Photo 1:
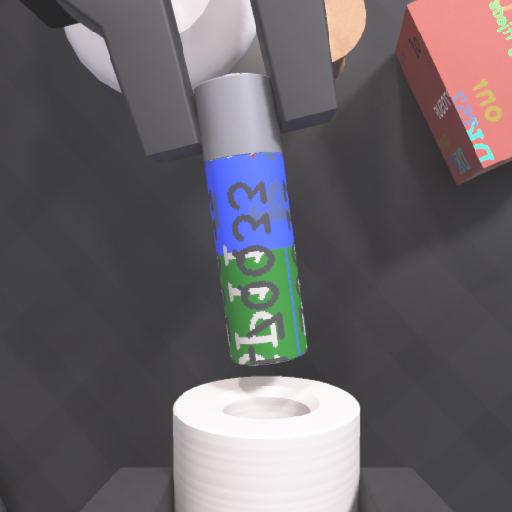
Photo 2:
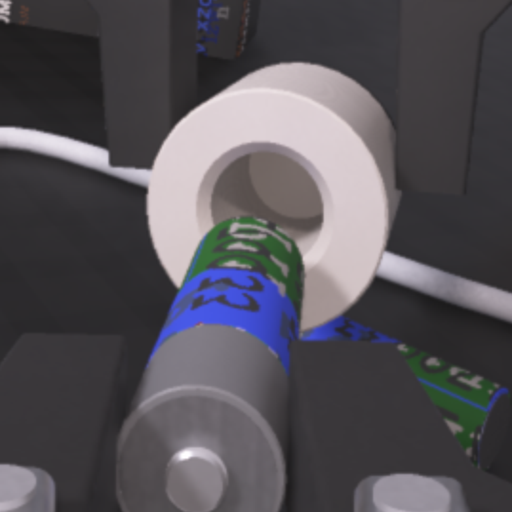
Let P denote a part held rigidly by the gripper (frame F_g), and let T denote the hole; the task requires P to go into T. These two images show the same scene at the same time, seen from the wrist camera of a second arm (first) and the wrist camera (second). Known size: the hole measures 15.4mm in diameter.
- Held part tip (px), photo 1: (269, 356)
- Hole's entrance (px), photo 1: (266, 401)
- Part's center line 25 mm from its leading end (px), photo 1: (251, 221)
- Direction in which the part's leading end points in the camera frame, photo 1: [0.13, 0.99, 0.06]
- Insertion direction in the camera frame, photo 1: [0.00, 1.00, 0.07]
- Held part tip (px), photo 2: (248, 271)
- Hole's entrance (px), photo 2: (264, 212)
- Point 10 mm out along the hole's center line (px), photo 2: (248, 233)
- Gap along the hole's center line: 7 mm
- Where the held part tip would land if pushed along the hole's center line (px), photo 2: (258, 256)
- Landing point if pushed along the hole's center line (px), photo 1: (269, 391)
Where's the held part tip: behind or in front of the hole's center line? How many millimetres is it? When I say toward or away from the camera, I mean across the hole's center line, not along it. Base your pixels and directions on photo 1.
Behind, 6 mm
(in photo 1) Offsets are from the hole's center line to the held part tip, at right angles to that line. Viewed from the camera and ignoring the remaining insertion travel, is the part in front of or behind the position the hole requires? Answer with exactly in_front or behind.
behind
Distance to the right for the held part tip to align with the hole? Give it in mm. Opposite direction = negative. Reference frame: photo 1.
-1
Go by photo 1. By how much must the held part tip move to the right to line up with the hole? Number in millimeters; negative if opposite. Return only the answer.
-1
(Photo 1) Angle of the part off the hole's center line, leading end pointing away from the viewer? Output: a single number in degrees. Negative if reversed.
0
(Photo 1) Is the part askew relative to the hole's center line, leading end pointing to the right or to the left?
Right
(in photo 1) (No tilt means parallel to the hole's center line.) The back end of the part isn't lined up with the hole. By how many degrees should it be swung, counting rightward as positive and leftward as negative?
+7°
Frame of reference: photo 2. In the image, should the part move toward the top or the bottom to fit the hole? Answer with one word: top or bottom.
top
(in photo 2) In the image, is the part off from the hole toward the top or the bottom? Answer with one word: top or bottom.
bottom
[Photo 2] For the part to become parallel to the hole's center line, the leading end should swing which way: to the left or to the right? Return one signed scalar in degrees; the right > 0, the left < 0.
+7
